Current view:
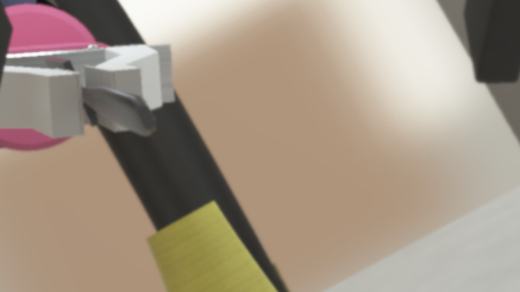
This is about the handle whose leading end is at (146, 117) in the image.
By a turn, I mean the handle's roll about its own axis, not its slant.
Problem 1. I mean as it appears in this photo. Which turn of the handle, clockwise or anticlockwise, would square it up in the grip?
Clockwise
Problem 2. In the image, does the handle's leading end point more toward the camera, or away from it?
Toward
